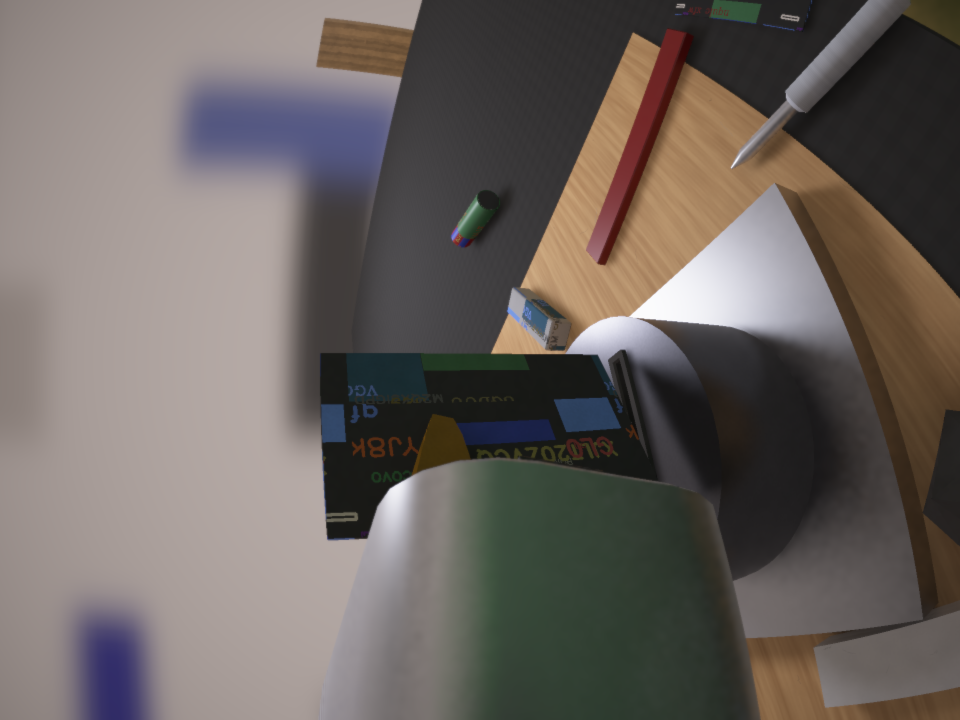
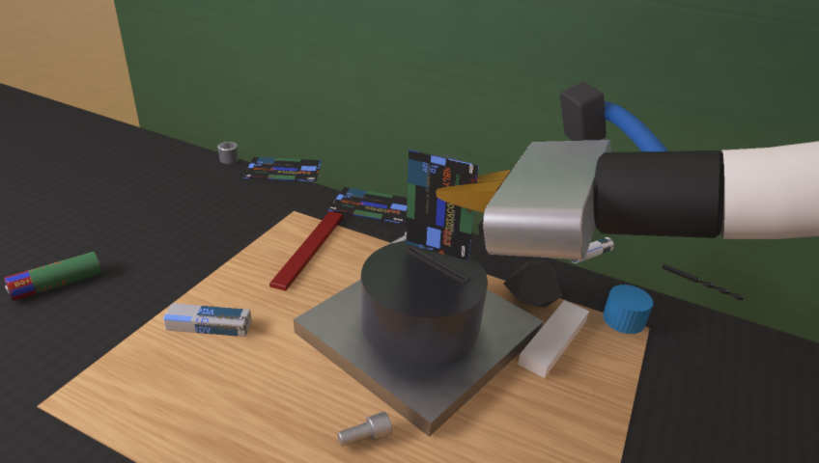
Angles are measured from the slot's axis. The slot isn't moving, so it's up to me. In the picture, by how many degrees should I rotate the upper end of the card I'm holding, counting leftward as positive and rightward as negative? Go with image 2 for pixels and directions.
-2°

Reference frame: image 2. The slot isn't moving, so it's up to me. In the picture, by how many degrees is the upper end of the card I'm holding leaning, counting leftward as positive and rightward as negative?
2°

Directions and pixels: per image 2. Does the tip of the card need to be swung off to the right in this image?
No.

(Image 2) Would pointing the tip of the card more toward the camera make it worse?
No

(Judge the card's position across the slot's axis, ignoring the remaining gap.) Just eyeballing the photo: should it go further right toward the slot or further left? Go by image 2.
It should go further right.

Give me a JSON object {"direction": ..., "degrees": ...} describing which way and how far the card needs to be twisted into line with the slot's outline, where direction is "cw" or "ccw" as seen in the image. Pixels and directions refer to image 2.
{"direction": "cw", "degrees": 18}

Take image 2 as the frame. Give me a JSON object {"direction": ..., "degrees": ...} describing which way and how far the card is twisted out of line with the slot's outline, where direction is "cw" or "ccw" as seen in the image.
{"direction": "ccw", "degrees": 18}

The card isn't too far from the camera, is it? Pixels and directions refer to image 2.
Yes, it is.
